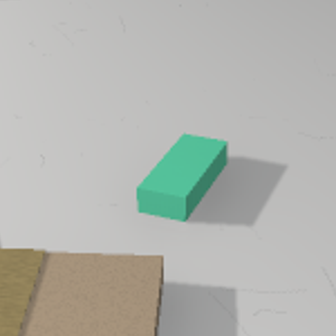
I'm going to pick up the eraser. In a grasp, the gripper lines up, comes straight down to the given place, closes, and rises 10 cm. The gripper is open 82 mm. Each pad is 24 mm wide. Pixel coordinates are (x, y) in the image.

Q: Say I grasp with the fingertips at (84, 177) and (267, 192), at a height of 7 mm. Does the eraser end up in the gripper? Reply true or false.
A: true
